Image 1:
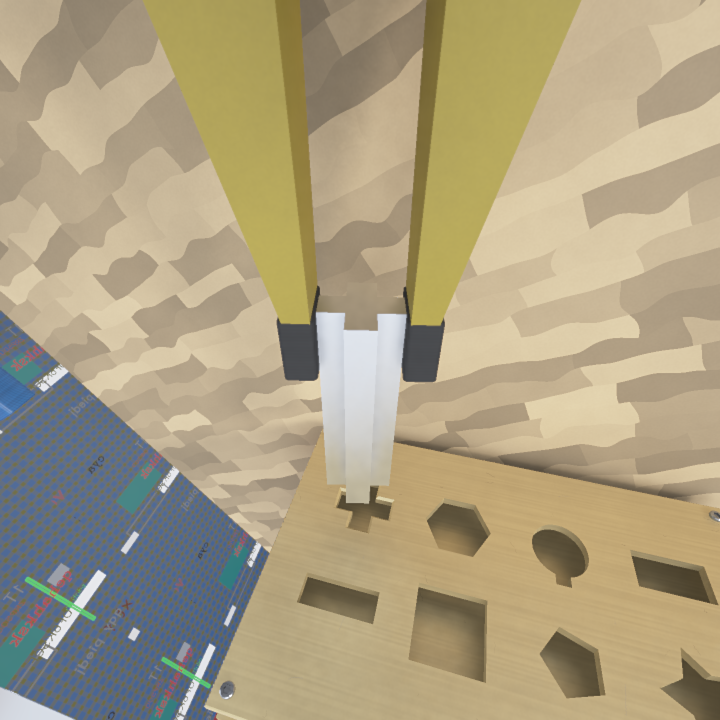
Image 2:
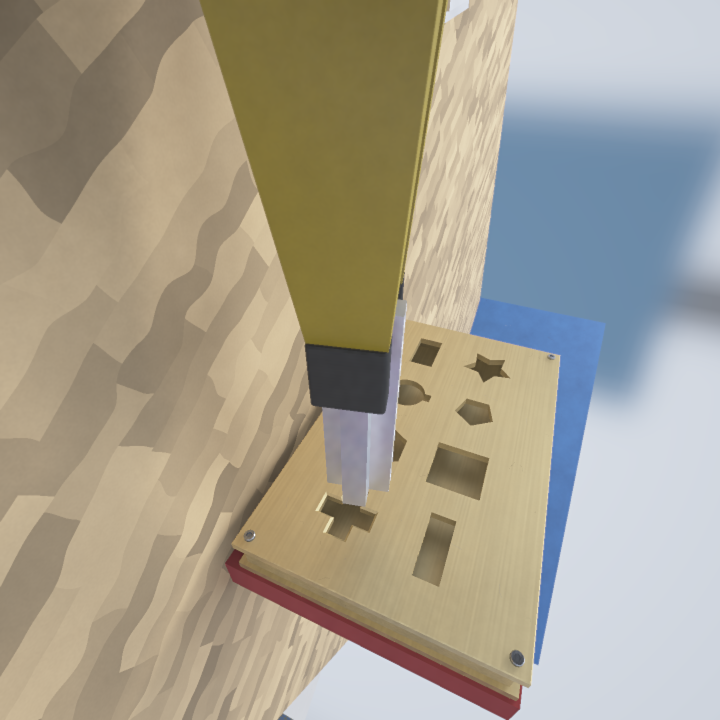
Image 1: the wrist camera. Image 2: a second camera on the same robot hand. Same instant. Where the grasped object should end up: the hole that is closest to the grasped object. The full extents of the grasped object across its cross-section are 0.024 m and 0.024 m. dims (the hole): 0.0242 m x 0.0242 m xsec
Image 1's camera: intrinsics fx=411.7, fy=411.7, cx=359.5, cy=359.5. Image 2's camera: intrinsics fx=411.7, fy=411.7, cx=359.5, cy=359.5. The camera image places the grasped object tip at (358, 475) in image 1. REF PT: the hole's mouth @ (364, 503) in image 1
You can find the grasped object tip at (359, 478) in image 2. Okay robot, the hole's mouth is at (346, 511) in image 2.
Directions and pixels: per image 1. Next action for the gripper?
Twist the grasped object 13° clockwise, as seen from its tail end. Shift the grasped object 3 mm right and 6 mm away from the camera. Then guide it straight in.

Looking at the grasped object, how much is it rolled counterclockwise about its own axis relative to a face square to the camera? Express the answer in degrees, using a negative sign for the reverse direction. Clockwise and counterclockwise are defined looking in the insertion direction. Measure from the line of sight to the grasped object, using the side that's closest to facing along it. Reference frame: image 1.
0

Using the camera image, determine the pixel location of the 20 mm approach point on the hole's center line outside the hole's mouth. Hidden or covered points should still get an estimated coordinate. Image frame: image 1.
(364, 477)

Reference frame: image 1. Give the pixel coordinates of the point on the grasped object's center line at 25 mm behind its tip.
(359, 434)

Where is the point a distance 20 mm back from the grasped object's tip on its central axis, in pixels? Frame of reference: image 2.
(360, 444)

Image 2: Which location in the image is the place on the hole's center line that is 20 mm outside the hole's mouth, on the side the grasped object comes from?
(346, 485)

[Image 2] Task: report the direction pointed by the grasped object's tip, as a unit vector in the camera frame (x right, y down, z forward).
[-0.01, 0.78, 0.63]

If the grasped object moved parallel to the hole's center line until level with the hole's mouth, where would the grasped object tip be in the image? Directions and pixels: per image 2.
(359, 519)

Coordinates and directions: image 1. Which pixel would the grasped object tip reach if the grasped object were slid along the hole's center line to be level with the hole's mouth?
(358, 516)

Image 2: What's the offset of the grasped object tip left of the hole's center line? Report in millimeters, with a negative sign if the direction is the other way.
-6

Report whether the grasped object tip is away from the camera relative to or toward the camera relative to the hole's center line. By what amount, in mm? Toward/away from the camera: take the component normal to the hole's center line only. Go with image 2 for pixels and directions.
Toward, 4 mm

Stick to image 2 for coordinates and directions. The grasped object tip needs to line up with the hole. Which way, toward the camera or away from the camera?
Away
